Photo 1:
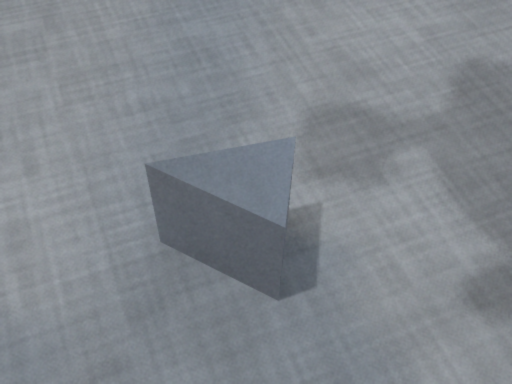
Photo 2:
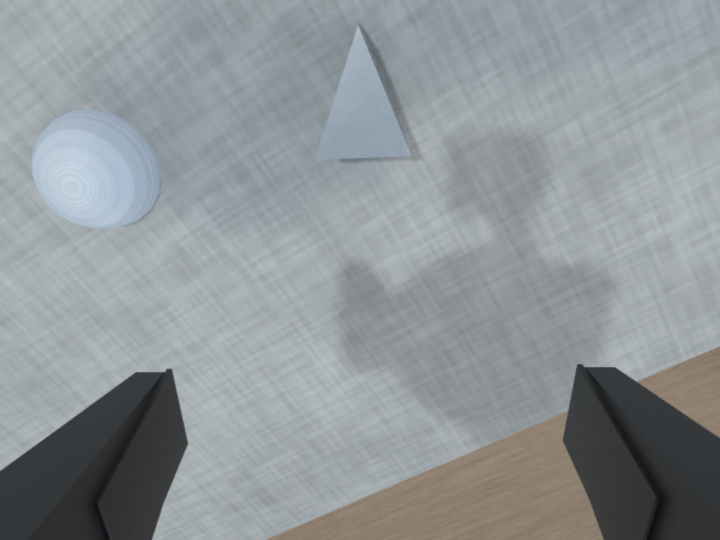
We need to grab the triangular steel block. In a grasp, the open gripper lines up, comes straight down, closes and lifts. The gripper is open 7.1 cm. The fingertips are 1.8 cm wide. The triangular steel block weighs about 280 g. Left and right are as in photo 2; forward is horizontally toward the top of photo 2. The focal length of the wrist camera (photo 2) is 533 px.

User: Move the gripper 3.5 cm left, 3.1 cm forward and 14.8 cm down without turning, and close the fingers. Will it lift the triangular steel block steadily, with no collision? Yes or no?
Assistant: No
